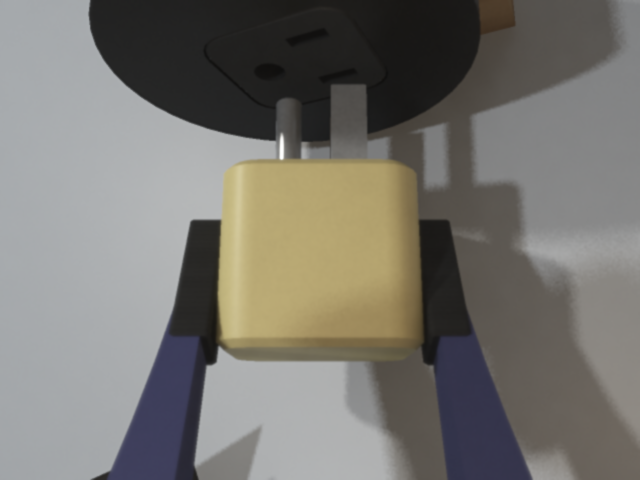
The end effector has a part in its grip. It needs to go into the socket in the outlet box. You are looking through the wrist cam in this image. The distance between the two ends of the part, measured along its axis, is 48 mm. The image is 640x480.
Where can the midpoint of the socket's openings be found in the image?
[298, 64]
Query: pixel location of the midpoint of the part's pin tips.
[319, 102]
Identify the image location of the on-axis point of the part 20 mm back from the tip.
[319, 201]
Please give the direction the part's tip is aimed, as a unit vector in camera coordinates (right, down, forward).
[0.00, -0.96, 0.27]
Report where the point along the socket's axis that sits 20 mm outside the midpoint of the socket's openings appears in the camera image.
[295, 166]
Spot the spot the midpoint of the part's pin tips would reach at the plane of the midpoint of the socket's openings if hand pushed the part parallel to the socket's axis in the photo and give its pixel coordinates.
[320, 88]
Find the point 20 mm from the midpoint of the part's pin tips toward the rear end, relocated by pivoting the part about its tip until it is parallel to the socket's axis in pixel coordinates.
[318, 199]
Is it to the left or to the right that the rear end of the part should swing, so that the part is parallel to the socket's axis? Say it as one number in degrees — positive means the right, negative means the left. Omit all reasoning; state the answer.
-1
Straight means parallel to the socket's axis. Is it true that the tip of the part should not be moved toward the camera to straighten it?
Yes
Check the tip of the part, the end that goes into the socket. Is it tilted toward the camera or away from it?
Toward the camera
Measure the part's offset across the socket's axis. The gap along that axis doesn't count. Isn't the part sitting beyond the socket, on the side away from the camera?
Yes
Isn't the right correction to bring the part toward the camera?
Yes
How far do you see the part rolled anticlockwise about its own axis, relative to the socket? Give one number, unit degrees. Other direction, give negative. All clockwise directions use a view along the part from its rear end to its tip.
-26
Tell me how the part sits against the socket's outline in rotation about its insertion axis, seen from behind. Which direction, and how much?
Clockwise, 26 degrees
